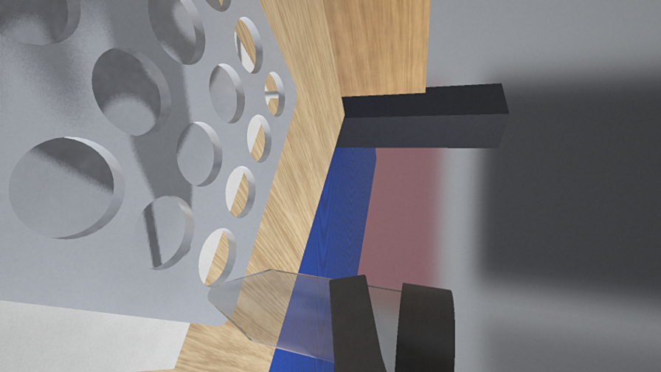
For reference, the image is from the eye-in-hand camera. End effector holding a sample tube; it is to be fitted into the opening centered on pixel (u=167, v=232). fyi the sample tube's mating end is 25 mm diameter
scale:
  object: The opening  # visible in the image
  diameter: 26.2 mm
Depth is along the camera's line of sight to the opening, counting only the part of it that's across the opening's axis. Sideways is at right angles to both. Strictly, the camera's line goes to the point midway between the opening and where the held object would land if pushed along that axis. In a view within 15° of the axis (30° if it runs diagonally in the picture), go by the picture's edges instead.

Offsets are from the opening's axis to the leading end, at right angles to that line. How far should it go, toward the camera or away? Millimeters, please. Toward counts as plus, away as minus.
+20 mm

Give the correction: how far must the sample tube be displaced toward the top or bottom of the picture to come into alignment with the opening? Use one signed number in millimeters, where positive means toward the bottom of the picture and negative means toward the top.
-19 mm
